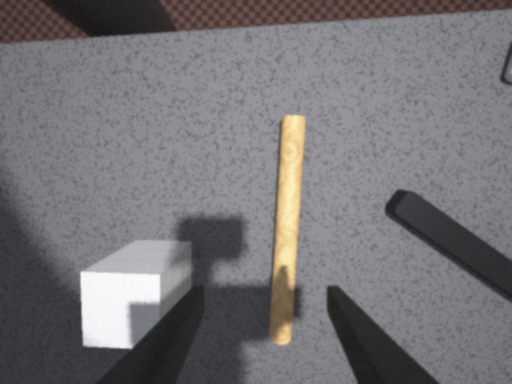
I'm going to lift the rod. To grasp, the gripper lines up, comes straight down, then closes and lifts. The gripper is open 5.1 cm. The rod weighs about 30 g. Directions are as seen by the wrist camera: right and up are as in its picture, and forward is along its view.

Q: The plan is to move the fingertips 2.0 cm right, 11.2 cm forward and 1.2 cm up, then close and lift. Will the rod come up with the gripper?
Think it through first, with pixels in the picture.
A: Open fingertips: (253, 231) and (315, 231)
Their height above the table: 0.8 cm
Way in: clear.
The fingers overlap it by 1.1 cm from their tips.
Width at the pads: 1.8 cm
Once gripped, the pads press on it head-on.
Weight: about 30 g
Center of mass: (286, 231), 0.1 cm horizontally from the middle of where it's gripped
The pads can hold that.
Answer: Yes.

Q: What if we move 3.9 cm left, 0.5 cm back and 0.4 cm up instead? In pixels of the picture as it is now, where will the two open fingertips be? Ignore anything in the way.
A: (105, 291) and (231, 291)

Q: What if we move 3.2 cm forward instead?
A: (216, 274) and (310, 274)

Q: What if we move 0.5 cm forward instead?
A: (206, 293) and (323, 294)

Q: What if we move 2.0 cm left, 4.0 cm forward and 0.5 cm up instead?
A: (183, 262) and (272, 261)

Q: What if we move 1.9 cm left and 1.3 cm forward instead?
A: (170, 287) and (279, 287)

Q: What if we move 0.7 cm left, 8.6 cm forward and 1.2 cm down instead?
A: (217, 269) and (286, 269)

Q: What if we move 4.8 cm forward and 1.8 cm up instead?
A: (219, 236) and (305, 236)
